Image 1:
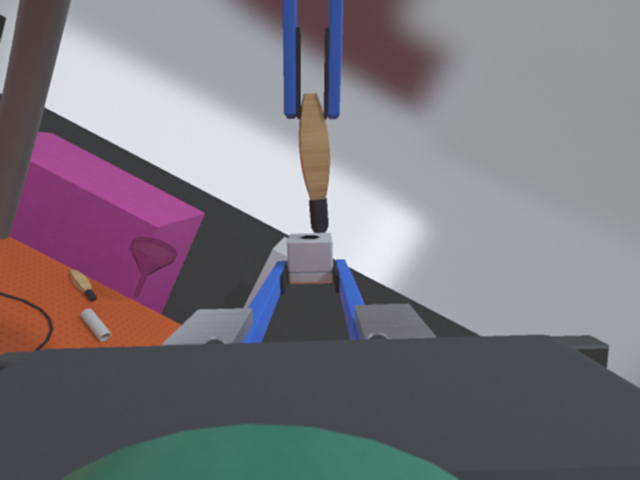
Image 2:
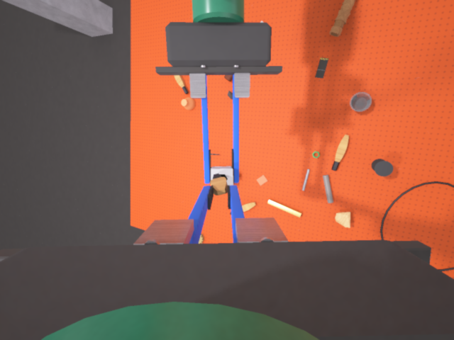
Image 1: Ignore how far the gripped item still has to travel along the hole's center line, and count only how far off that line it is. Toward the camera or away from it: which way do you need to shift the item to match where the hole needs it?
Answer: Away

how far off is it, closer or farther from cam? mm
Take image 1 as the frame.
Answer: closer, 3 mm

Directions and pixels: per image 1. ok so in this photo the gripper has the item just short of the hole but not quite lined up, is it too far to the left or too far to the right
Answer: too far to the right

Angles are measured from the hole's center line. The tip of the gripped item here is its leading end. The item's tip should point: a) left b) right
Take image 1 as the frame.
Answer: a

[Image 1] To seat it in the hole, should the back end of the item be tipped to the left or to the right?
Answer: right
